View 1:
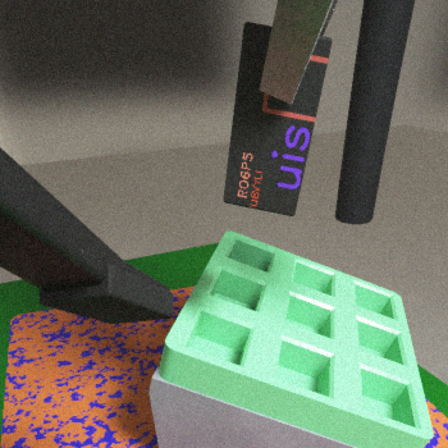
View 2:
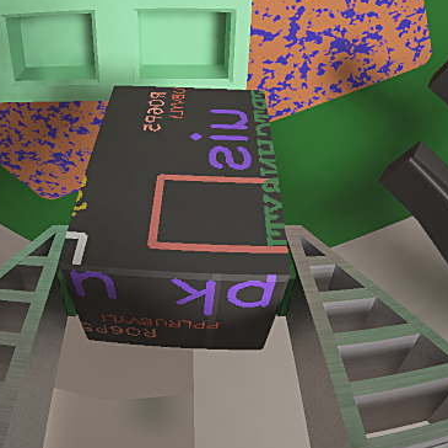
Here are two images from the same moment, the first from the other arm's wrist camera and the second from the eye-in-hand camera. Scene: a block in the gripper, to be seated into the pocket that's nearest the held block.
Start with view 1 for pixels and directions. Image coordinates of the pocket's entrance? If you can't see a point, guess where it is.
(220, 334)
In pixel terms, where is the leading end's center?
(263, 200)
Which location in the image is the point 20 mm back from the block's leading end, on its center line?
(272, 150)
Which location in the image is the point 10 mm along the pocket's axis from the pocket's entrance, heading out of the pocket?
(225, 319)
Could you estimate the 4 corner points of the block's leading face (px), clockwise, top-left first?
(238, 185), (297, 197), (292, 216), (225, 202)
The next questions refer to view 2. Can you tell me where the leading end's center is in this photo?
(188, 131)
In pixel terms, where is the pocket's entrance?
(184, 47)
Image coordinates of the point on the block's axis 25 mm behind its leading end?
(183, 194)
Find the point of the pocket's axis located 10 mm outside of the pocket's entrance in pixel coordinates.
(184, 54)
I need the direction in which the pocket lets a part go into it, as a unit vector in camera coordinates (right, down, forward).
[0.00, -0.50, 0.87]
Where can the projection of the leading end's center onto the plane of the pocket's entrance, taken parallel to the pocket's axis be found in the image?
(184, 47)
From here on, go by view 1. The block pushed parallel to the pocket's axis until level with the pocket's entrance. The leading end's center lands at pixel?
(220, 334)
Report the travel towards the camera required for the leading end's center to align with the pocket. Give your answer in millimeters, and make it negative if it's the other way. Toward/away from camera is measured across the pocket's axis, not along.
0.1
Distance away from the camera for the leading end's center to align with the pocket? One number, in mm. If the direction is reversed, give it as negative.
-0.1
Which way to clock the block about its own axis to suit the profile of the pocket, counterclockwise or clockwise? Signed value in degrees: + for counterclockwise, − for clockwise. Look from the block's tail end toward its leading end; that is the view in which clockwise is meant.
0.0
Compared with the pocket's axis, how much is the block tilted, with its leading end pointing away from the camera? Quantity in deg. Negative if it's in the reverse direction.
-4.2
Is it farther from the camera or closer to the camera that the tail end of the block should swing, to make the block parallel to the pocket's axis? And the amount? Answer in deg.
4.2° closer
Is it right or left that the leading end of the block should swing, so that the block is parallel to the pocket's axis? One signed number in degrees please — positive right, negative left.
-8.8
